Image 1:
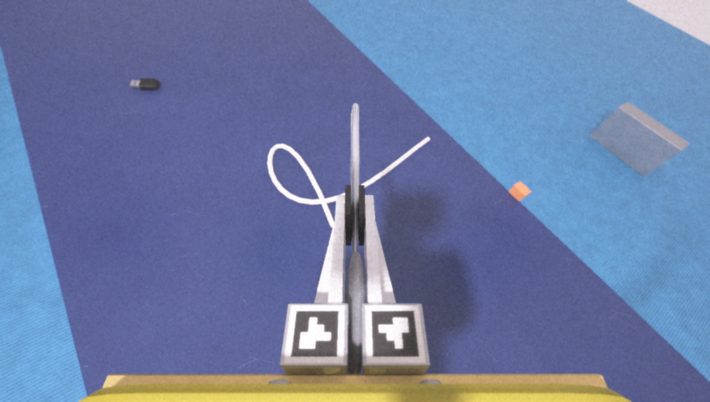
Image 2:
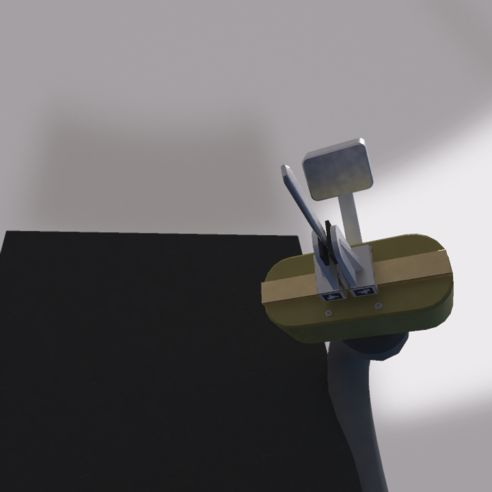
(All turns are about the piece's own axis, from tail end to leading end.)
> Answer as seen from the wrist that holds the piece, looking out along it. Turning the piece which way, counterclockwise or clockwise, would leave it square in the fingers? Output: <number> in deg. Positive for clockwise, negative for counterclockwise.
-6

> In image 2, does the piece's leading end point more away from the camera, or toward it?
Toward
